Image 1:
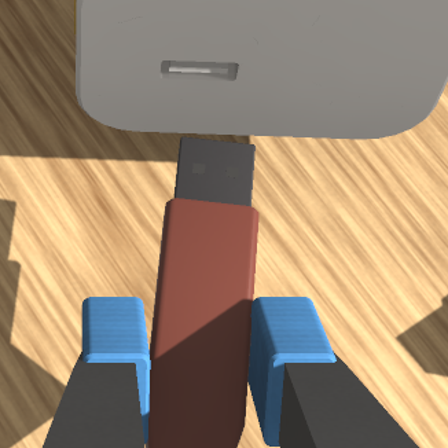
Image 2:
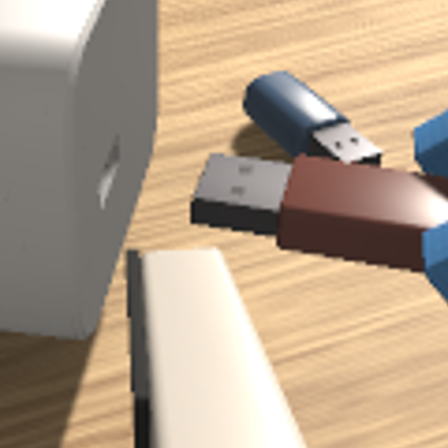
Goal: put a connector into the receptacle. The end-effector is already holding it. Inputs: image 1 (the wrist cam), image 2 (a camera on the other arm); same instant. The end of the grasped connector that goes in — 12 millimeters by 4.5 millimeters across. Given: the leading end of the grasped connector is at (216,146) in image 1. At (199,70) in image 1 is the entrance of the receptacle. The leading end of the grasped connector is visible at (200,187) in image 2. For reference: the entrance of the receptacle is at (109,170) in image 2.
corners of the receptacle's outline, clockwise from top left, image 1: (161,60), (239,63), (235,81), (159,78)
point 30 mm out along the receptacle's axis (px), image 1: (200,233)
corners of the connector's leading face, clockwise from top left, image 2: (210,151), (209,177), (189,224), (191,197)
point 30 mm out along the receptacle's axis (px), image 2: (330,190)
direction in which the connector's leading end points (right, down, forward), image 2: [-0.95, -0.17, 0.26]
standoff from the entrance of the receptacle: 12.3 mm
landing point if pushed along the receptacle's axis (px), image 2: (114,179)
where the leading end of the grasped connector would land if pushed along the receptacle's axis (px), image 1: (215,83)

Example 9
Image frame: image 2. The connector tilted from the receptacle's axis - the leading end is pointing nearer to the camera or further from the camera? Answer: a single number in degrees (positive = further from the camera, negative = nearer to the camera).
3

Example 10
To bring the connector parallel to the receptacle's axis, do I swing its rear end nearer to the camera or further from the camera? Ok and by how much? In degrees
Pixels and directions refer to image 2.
3° further

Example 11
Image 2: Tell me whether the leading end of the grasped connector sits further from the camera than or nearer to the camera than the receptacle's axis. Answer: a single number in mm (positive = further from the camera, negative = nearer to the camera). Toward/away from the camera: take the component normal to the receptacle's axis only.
4.6

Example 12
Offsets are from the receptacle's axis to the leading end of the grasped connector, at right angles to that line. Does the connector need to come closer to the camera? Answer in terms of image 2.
Yes.

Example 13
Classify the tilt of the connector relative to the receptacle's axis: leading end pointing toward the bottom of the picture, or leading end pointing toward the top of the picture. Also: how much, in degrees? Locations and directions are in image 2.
4° up
